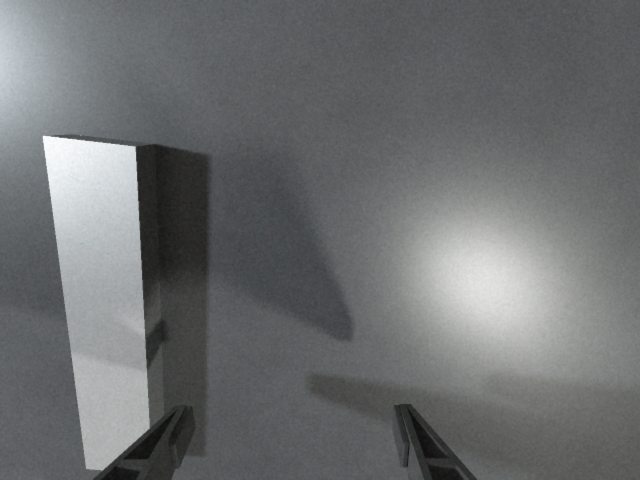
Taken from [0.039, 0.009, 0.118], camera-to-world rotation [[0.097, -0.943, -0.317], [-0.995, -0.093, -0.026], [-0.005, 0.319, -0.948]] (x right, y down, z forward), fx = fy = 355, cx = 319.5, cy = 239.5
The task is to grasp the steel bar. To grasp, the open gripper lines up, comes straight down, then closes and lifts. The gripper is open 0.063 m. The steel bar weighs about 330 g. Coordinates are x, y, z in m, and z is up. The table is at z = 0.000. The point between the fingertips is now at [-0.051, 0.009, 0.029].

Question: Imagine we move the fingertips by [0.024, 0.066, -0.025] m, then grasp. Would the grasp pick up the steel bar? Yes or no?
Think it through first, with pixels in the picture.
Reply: Open fingertips: [31, 294] and [206, 292]
Their height above the table: 0.004 m
Way in: clear.
The fingers overlap it by 0.009 m from their tips.
Width at the pads: 0.027 m
Once gripped, the pads press on it about 5° from head-on.
Weight: about 330 g
Center of mass: [116, 324], 0.011 m horizontally from the middle of where it's gripped
The pads can hold that.
Answer: Yes

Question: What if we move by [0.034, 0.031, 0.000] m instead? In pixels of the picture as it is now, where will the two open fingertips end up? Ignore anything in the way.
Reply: [84, 314] and [303, 313]

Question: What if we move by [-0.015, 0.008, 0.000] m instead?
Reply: [171, 449] and [361, 448]
